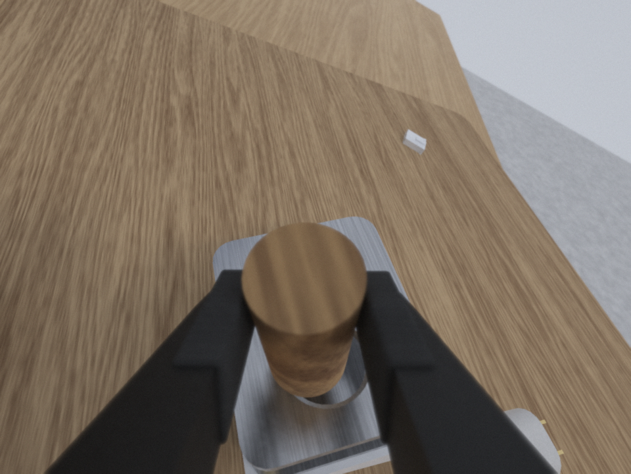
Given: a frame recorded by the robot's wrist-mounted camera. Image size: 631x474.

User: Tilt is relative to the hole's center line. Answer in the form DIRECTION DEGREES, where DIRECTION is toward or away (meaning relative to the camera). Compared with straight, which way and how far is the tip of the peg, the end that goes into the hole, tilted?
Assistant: away 4
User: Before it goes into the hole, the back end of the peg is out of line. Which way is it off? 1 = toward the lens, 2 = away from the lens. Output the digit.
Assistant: 1
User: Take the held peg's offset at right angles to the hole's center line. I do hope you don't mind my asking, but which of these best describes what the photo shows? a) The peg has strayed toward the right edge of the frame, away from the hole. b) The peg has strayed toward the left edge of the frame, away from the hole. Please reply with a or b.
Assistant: b
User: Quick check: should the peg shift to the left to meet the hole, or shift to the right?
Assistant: It should shift to the right.
